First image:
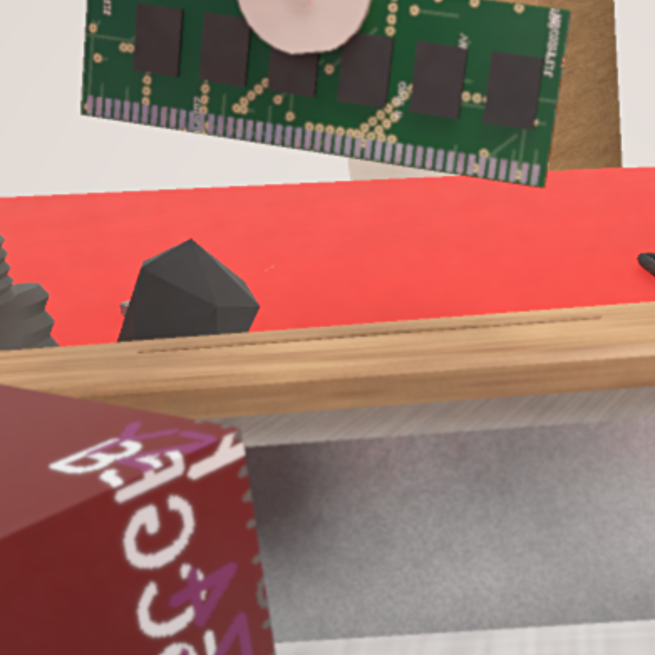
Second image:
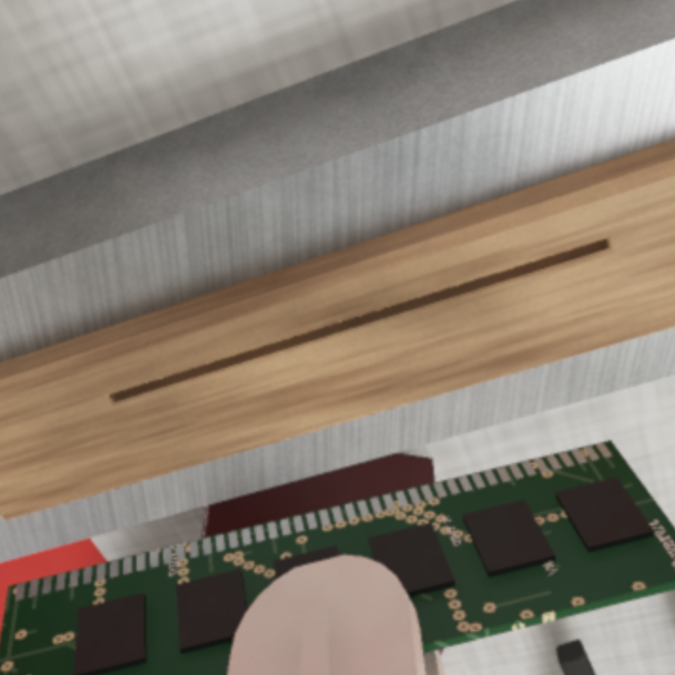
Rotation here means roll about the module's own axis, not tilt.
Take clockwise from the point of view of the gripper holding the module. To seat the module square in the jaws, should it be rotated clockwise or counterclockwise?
Counterclockwise
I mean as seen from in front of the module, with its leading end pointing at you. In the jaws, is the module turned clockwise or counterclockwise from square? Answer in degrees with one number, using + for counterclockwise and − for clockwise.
13
